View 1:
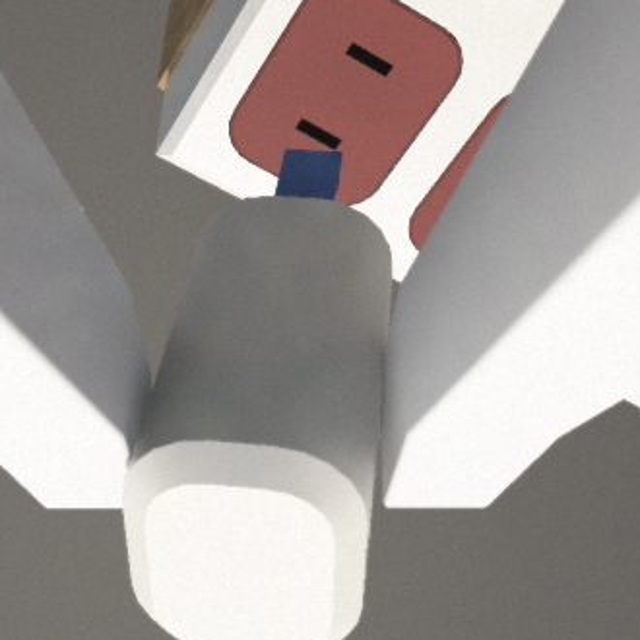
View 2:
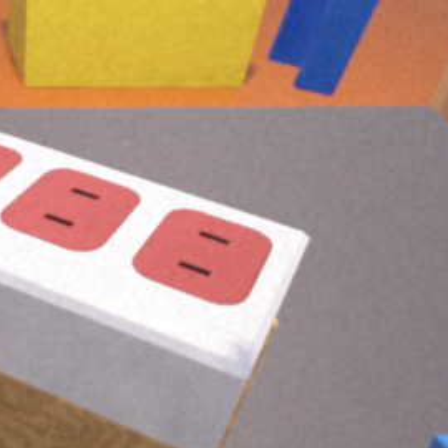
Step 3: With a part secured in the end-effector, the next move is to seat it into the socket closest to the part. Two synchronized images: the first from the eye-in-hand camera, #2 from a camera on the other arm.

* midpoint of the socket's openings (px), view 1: (343, 97)
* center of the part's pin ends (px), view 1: (313, 204)
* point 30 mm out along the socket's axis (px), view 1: (357, 204)
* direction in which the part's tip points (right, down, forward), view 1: [0.15, -0.65, 0.75]
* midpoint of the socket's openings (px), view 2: (204, 252)
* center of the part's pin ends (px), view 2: (297, 77)
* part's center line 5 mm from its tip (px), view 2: (312, 43)
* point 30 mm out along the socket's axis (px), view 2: (247, 104)
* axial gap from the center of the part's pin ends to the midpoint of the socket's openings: 3.59 cm
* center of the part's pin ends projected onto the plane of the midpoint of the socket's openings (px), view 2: (234, 263)
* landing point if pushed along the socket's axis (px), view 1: (304, 74)

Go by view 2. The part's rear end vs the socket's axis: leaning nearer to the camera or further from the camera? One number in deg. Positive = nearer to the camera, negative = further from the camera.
-6.1

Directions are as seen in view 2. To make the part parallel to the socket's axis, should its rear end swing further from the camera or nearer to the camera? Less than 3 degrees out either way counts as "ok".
nearer

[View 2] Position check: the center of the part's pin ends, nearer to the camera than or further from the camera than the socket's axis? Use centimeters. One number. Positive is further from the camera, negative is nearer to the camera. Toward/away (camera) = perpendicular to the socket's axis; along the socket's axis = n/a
-0.10

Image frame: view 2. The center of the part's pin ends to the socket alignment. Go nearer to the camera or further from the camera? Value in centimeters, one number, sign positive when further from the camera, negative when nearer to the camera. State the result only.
0.10

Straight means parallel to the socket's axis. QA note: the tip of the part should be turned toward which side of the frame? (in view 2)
Right

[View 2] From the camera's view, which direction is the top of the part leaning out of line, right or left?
Right

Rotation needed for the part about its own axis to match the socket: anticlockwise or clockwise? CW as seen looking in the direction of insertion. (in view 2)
clockwise
